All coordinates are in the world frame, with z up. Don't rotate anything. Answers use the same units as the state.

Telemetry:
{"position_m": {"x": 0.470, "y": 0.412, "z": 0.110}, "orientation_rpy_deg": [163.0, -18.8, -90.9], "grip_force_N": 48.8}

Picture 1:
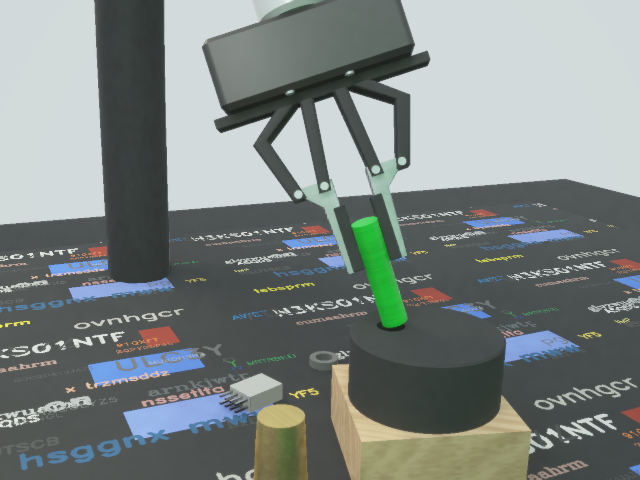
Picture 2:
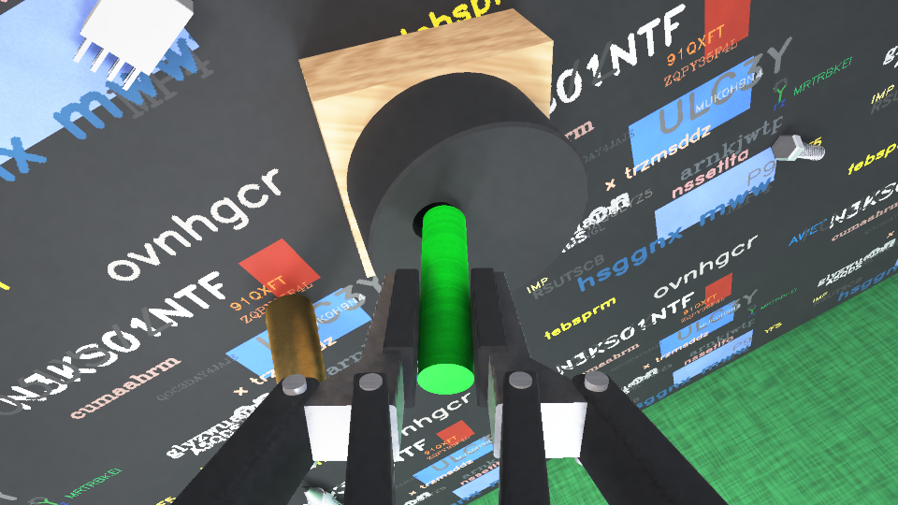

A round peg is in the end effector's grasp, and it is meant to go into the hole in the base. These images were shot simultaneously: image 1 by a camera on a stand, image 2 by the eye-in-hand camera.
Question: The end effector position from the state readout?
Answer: {"x": 0.470, "y": 0.412, "z": 0.110}
